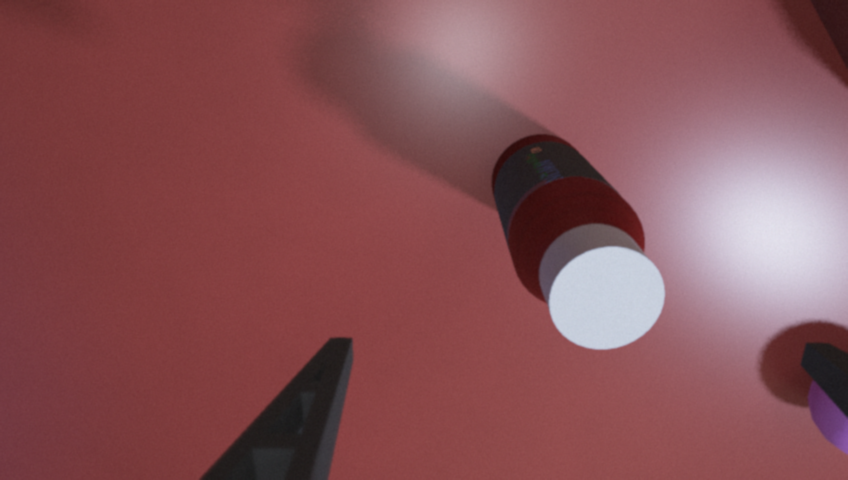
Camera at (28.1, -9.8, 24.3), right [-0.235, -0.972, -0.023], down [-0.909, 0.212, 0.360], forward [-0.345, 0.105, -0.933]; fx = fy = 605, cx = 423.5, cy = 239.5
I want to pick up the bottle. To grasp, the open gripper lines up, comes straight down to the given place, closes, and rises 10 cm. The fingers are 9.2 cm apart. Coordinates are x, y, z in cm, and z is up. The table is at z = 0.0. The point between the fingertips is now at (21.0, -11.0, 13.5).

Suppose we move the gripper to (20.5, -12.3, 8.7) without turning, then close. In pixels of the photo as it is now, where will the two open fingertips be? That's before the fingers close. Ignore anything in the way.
(424, 263) and (754, 266)

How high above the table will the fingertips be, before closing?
8.7 cm

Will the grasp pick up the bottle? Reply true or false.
true
